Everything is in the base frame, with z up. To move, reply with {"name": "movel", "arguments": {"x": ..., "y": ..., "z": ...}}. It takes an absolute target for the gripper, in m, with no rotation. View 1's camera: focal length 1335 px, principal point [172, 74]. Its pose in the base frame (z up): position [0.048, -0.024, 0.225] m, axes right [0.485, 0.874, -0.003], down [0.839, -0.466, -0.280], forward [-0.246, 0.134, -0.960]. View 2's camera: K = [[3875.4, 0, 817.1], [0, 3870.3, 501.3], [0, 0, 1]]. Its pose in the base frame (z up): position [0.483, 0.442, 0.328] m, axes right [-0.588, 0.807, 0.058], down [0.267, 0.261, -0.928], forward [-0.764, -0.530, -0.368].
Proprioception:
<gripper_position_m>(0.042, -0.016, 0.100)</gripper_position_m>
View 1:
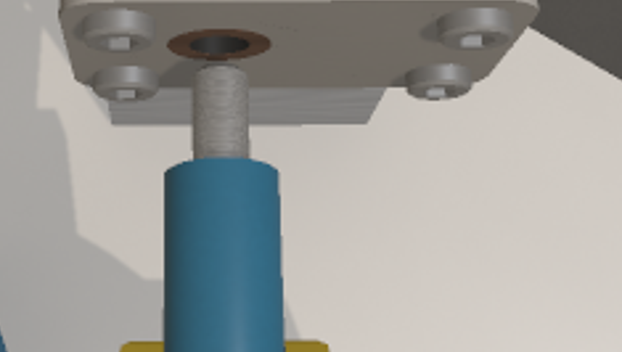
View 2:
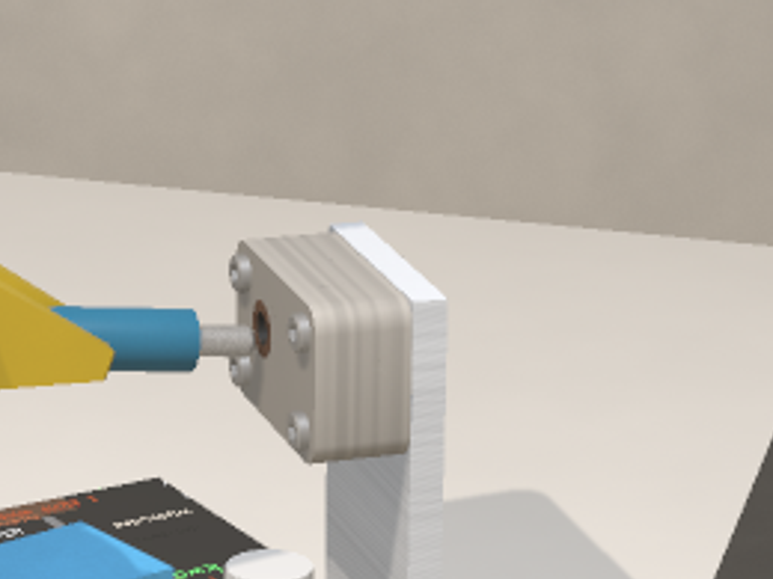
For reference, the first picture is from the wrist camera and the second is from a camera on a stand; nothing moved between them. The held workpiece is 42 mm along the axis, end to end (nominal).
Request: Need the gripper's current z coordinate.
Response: 0.100 m
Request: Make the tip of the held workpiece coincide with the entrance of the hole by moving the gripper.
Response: {"name": "movel", "arguments": {"x": 0.040, "y": -0.015, "z": 0.102}}
